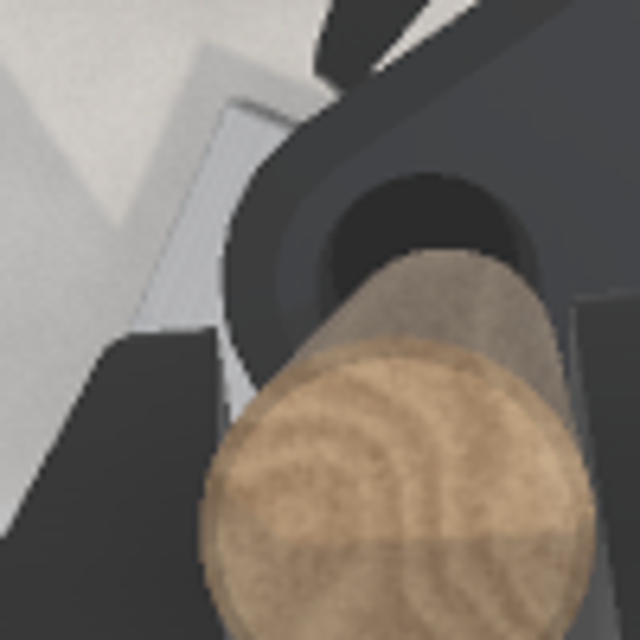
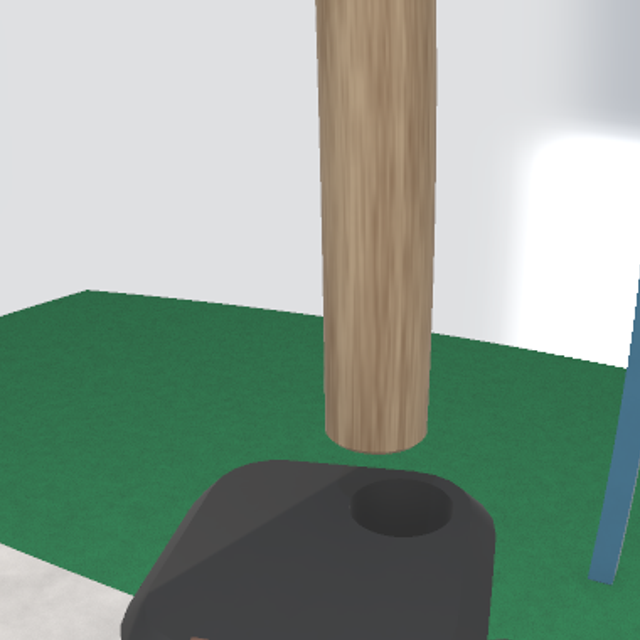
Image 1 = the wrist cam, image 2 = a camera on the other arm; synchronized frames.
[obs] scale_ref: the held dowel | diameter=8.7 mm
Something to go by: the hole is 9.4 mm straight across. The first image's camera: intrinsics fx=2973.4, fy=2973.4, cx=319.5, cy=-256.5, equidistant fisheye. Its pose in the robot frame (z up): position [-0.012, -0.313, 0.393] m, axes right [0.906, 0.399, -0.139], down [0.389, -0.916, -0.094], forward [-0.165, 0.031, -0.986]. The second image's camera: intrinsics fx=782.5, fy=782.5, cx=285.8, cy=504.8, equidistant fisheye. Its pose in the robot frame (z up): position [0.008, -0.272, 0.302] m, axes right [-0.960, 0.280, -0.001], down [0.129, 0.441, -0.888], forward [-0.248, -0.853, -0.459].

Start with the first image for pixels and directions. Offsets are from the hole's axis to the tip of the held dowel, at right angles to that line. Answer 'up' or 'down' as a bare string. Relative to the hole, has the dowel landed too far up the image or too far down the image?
down
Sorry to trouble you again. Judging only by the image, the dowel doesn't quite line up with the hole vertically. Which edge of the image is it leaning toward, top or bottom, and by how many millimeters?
Bottom, 2.6 mm
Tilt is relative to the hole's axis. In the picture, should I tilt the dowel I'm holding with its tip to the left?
Yes
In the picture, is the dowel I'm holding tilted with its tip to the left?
No
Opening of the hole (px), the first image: (428, 285)
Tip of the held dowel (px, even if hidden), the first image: (445, 358)
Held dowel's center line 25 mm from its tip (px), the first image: (429, 418)
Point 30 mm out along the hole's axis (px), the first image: (435, 327)
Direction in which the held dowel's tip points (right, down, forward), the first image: [0.06, 0.13, 0.99]
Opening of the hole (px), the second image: (401, 506)
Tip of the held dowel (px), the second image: (375, 433)
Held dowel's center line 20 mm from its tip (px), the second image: (378, 199)
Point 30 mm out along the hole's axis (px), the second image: (404, 159)
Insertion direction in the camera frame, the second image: [0.06, 0.83, 0.55]
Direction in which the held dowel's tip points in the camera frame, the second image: [0.04, 0.85, 0.53]
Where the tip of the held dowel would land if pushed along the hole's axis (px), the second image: (375, 497)
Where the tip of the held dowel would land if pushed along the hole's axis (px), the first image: (443, 347)
